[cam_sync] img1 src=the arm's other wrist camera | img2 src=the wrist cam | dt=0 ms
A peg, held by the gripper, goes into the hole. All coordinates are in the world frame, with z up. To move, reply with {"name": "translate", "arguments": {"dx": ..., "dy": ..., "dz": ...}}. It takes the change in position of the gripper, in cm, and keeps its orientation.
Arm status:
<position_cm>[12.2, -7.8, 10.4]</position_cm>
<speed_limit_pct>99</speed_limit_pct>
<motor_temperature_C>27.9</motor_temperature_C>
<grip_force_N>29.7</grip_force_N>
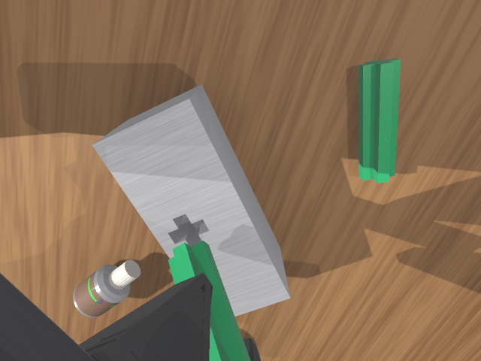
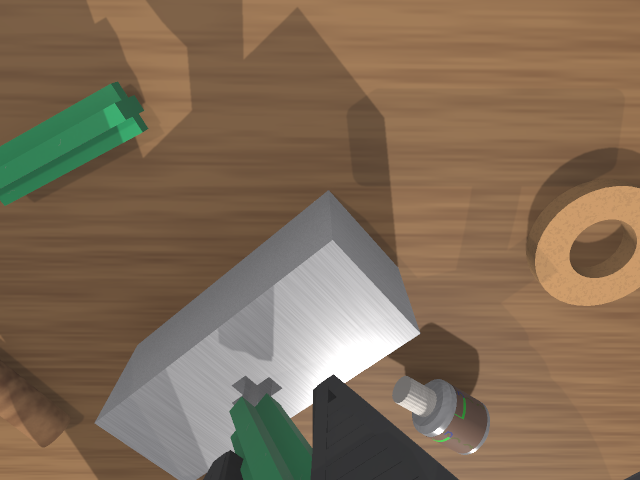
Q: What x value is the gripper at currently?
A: 12.2 cm
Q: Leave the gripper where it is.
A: {"name": "translate", "arguments": {"dx": 0.0, "dy": 0.0, "dz": 0.0}}
